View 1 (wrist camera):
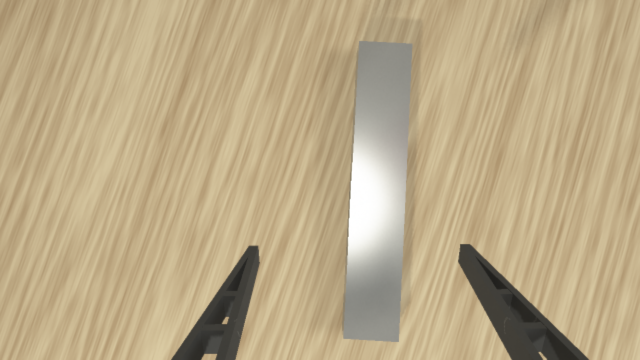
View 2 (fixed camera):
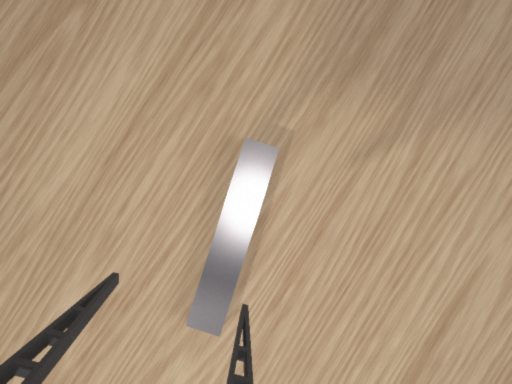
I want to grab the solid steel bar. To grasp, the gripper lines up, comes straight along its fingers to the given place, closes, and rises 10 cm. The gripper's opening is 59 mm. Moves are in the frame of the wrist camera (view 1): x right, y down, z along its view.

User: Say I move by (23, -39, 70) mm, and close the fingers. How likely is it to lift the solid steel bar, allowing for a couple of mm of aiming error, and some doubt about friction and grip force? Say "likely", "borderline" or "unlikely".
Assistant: borderline

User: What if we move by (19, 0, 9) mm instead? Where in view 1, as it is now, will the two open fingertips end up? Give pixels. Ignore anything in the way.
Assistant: (323, 249) and (509, 247)

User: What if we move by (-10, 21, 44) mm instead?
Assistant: (251, 287) and (397, 286)
